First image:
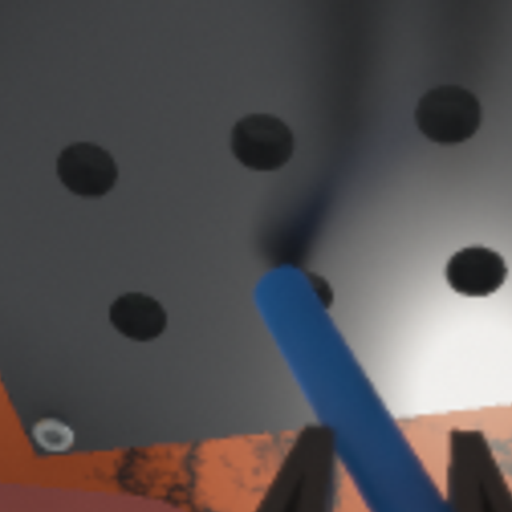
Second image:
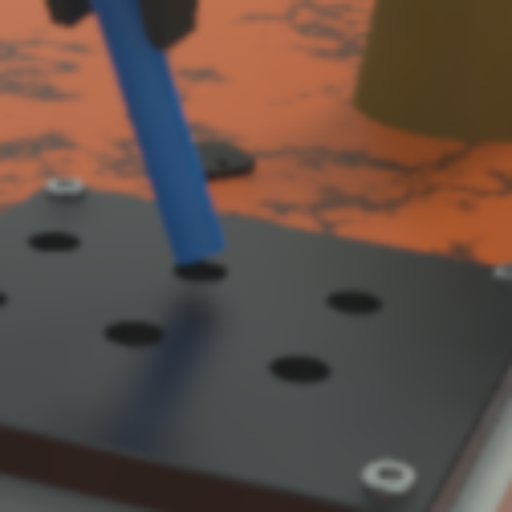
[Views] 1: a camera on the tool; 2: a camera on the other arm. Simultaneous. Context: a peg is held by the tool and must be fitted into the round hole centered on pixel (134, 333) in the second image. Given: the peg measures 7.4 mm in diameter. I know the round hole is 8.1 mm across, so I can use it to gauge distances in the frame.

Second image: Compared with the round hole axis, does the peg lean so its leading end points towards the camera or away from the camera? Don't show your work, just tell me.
Towards

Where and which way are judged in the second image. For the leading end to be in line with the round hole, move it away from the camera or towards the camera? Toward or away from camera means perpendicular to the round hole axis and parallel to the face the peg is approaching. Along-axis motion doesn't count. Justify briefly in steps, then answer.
The second image: leading end at (200, 254), round hole at (134, 333)
The first image: leading end at (281, 291), round hole at (261, 142)
Let g be the gap along the axis, d the offset away from the second image's camera, and s the offset to the right in the second image
s ≈ 8.8 mm
In the second image it looks 11.2 mm out along the axis: 0.91 g + 0.42 d - 0.01 s = 11.2
In the first image it looks 7.0 mm across the axis (right is positive): 0.74 d - 0.67 s = 7.0
Solving: g = 4.4 mm, d = 17.4 mm
Final answer: Towards

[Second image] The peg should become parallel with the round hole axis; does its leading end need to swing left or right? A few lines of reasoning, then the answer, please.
Leading end at (200, 254)
30 mm back along its center line: (131, 38)
If it were straight, that would be at (209, 35)
The difference has a component of 78.1 px left
At about 7.63 px/mm, that's 78.1 / 7.63 = 10.2 mm
Its rear end leans asin(10.2 / 30) = 20° that way, so its leading end points right
Final answer: Left
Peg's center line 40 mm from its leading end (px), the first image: (399, 493)
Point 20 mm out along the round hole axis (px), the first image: (240, 229)
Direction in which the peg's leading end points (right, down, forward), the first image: [-0.44, -0.49, 0.75]
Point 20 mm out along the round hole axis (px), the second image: (136, 187)
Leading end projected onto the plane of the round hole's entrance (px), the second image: (199, 283)
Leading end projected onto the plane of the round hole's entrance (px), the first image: (284, 272)

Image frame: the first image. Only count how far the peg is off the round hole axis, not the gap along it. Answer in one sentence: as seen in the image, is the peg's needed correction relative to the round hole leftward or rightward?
Its needed correction is leftward.
